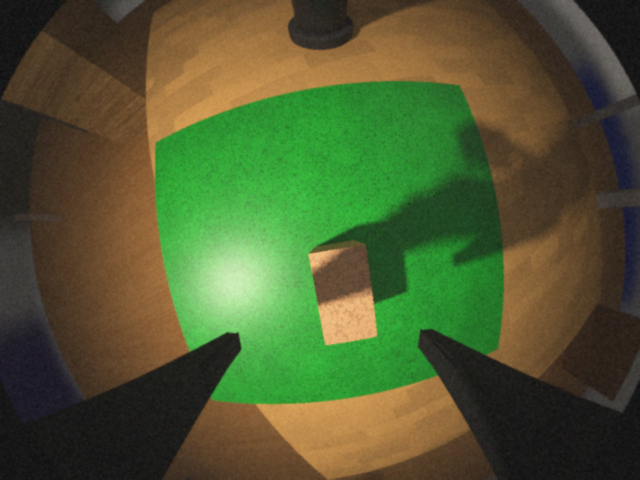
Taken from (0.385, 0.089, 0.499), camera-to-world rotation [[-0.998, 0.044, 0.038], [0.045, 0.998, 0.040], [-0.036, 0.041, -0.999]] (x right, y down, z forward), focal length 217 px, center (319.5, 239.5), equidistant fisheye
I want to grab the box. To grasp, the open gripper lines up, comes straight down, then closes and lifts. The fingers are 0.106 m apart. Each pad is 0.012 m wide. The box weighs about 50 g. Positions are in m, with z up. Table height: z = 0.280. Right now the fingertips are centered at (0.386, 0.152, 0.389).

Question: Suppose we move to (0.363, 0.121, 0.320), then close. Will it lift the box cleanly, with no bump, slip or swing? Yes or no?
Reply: Yes

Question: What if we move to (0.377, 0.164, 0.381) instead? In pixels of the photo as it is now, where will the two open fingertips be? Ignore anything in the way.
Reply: (260, 351) and (424, 345)

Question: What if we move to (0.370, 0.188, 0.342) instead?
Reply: (286, 352) and (411, 346)

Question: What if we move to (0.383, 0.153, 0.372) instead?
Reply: (254, 329) and (413, 326)

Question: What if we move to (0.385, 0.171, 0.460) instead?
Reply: (194, 453) and (472, 448)
